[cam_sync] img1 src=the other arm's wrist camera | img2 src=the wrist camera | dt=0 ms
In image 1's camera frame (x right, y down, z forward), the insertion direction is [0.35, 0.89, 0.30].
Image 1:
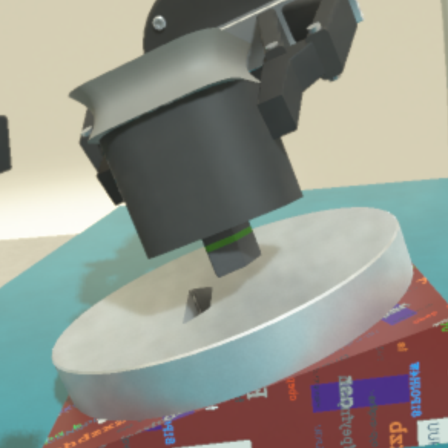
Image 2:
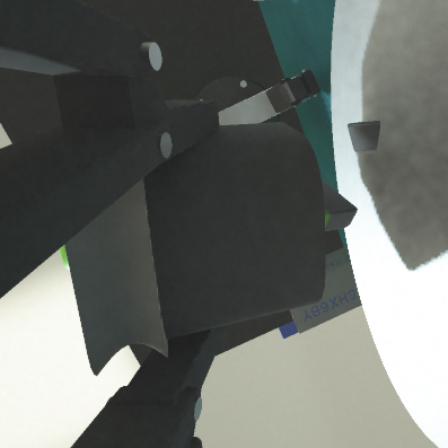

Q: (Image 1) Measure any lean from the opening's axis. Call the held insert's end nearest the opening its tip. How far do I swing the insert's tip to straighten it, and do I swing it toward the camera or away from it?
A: 10°, away from the camera

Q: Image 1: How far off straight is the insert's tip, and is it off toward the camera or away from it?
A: 10°, toward the camera

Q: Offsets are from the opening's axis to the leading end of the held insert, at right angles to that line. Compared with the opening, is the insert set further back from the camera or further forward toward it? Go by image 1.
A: Further forward

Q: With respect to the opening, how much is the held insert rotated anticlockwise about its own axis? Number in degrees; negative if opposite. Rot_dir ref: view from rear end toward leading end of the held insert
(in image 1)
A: -12

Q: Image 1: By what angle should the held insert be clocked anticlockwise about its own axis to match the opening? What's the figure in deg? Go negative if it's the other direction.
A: 12

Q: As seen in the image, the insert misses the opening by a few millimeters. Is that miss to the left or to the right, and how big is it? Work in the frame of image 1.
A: To the right, 18.0 mm

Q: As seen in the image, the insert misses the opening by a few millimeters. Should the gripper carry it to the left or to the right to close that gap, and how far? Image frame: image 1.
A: To the left, 18.0 mm
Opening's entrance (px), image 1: (198, 301)
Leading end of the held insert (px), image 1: (243, 264)
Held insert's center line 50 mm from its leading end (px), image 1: (183, 114)
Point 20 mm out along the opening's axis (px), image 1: (175, 246)
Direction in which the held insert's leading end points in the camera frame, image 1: [0.37, 0.92, 0.14]
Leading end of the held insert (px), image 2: (334, 201)
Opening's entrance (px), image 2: (362, 137)
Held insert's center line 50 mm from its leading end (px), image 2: (157, 227)
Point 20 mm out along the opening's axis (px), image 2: (294, 143)
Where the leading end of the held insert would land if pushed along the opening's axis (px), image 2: (361, 198)
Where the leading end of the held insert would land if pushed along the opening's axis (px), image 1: (252, 288)

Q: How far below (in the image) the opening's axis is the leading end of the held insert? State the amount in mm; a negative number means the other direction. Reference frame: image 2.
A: 18.2

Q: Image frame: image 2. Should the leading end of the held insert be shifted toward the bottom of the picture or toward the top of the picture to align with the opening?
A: Up
